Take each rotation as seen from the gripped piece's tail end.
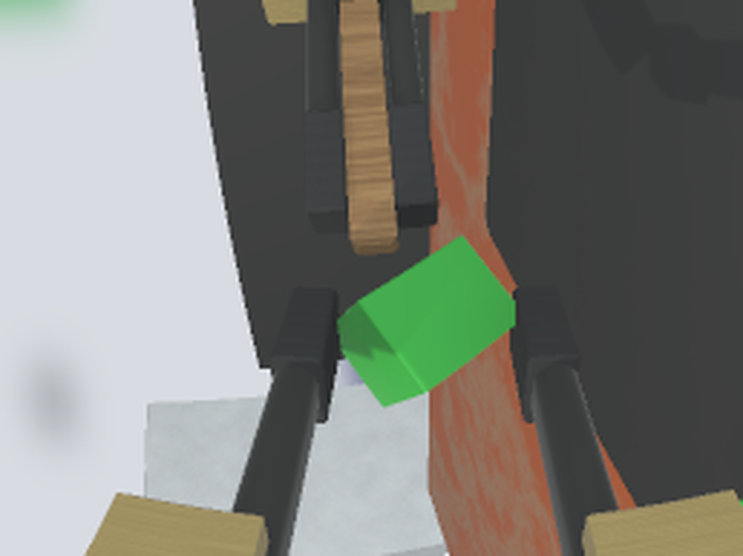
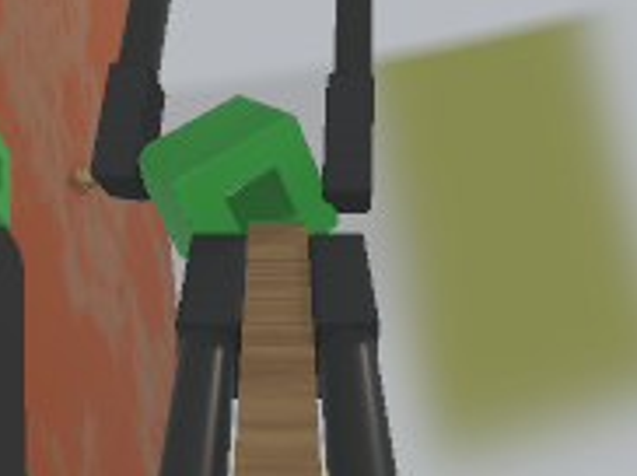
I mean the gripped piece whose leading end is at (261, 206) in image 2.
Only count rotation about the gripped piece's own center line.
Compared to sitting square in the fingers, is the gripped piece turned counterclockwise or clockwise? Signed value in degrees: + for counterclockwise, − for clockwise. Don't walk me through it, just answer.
-25
